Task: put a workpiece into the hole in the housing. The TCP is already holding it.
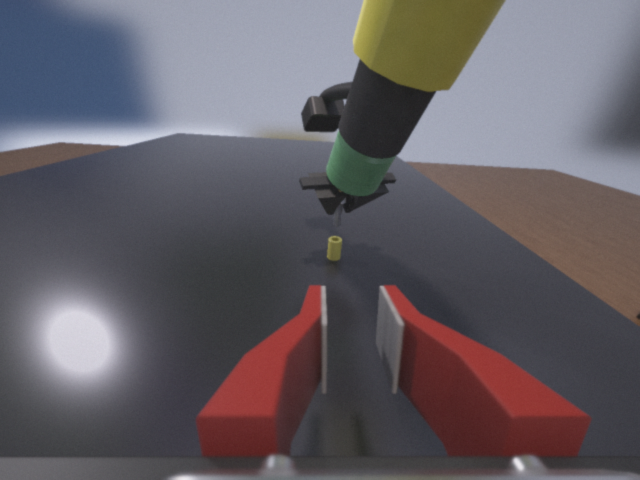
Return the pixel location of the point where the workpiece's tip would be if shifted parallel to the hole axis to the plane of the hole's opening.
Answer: (335, 239)

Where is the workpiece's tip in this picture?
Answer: (336, 224)

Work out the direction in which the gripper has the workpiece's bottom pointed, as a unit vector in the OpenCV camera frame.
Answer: [-0.06, 0.87, 0.49]

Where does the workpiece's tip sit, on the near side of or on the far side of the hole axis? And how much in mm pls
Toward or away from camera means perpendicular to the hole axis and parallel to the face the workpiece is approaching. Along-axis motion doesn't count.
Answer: Unclear from this view: probably between 5.0 mm to the near side and 7.0 mm to the far side. A closer look or another angle would help.

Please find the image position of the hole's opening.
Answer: (335, 239)
